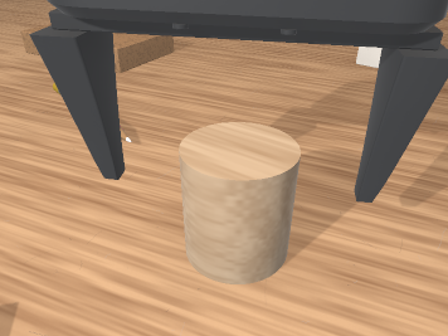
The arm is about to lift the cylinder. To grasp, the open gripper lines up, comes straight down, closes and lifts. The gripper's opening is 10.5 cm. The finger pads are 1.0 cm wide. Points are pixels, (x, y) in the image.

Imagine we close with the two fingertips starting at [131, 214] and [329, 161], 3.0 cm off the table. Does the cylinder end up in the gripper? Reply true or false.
true
